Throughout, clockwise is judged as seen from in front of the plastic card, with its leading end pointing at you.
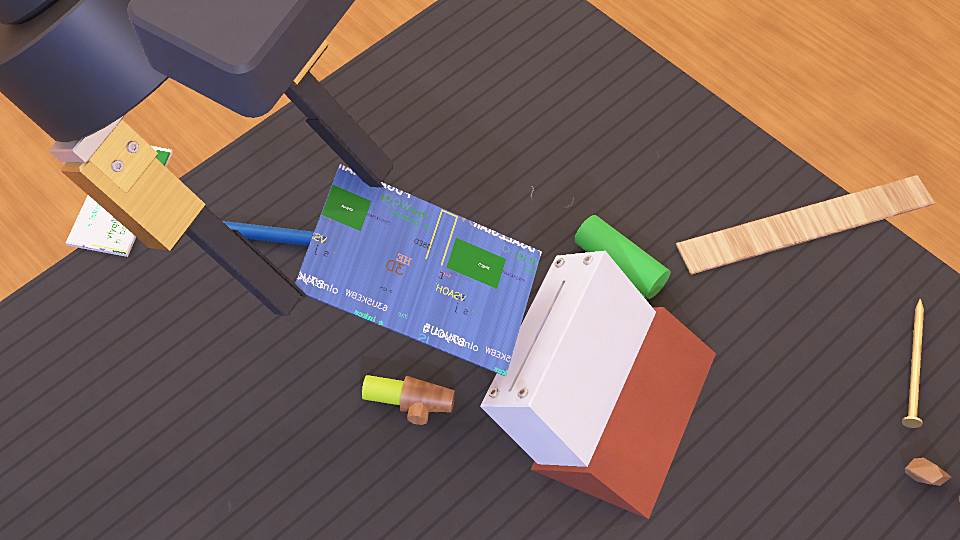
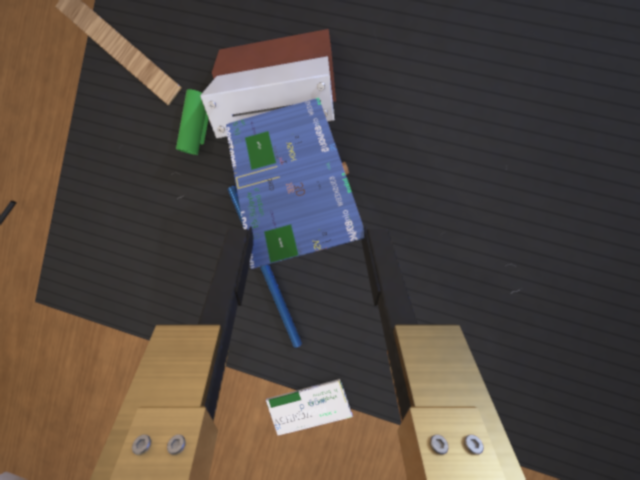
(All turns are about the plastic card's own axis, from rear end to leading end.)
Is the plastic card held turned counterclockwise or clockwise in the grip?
Clockwise
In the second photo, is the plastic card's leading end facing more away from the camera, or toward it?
Away
